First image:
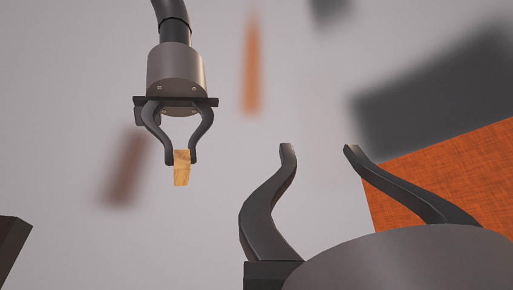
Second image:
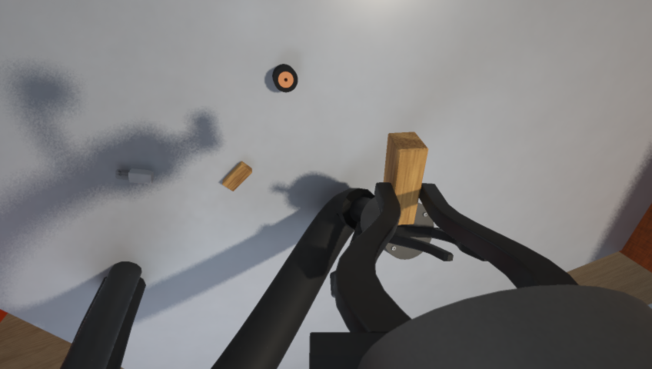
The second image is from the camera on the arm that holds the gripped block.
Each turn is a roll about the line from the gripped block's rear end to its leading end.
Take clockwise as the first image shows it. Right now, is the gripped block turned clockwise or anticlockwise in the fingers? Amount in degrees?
5 degrees clockwise
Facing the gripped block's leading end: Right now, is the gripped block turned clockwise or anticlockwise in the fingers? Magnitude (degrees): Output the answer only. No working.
5 degrees clockwise
